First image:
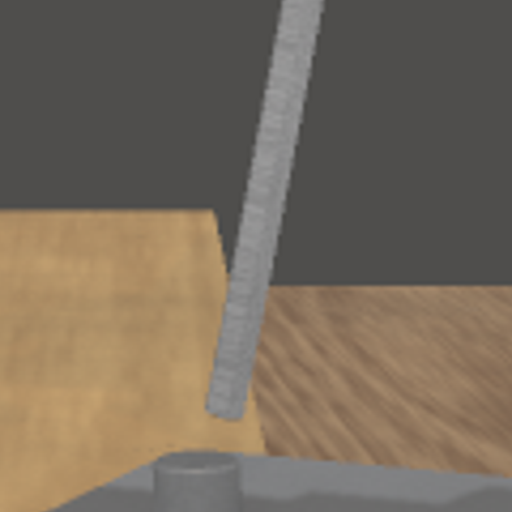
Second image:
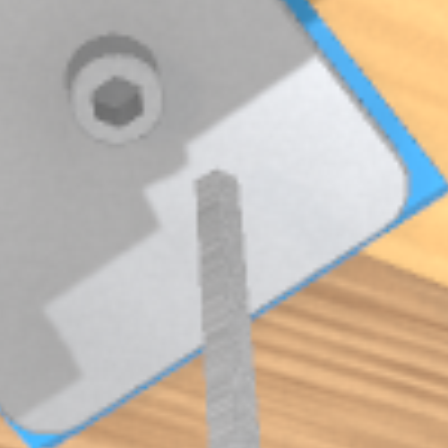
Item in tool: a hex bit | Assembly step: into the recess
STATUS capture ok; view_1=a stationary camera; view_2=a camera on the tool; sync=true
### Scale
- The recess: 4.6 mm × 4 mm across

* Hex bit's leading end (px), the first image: [223, 415]
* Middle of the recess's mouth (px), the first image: [196, 459]
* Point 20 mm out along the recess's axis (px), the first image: [185, 240]
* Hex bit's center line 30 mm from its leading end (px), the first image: [284, 98]
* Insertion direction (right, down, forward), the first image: [0.07, 0.99, 0.12]
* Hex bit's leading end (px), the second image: [217, 187]
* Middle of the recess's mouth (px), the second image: [117, 102]
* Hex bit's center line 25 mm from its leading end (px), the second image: [231, 393]
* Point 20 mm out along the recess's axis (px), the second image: [140, 200]
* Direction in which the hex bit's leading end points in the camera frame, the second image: [0.16, -0.51, 0.85]
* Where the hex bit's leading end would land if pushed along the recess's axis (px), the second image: [214, 179]
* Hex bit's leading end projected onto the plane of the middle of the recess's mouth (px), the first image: [224, 432]
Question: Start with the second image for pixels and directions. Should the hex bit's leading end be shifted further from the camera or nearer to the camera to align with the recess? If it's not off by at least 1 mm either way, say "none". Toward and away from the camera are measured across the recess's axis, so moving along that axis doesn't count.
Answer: Nearer
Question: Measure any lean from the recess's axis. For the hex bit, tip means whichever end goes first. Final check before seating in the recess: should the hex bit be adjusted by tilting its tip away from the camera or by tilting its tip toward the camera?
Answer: It should be adjusted by tilting its tip 10° away from the camera.
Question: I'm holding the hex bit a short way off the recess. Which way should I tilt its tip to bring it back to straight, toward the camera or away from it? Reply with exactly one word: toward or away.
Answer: away
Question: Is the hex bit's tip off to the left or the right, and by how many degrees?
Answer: The right, 8°
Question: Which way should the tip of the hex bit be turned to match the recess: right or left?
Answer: Left
